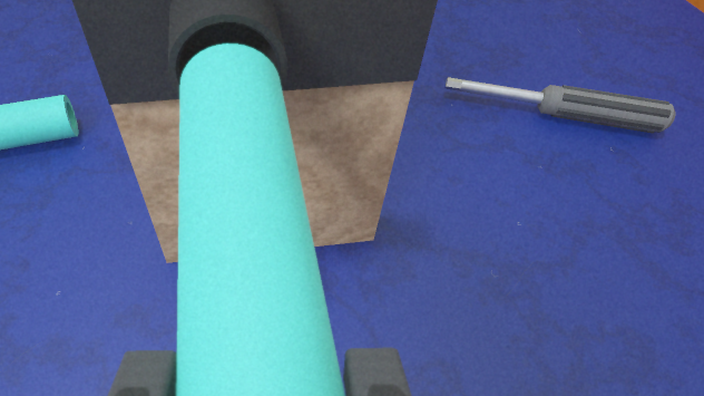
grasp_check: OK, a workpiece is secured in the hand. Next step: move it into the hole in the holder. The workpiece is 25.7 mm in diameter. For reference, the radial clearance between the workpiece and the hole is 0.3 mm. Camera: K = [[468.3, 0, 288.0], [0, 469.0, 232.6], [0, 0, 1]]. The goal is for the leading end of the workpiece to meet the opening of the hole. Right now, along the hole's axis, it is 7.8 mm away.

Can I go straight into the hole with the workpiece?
Yes. It's lined up and straight, so guide it straight in.
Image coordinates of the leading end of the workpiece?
(231, 90)
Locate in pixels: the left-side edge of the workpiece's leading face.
(180, 93)
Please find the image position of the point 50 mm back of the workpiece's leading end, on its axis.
(246, 246)
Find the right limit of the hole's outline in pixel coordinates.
(277, 68)
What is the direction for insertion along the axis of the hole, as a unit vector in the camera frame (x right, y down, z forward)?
[-0.14, -0.79, 0.60]
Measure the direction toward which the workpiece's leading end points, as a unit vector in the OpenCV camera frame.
[-0.13, -0.79, 0.60]
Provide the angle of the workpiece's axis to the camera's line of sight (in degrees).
35°
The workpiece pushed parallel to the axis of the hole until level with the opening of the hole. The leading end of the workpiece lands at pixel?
(229, 72)
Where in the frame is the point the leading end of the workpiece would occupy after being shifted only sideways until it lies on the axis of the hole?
(231, 90)
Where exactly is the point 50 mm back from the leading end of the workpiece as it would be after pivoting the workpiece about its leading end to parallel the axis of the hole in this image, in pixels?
(248, 246)
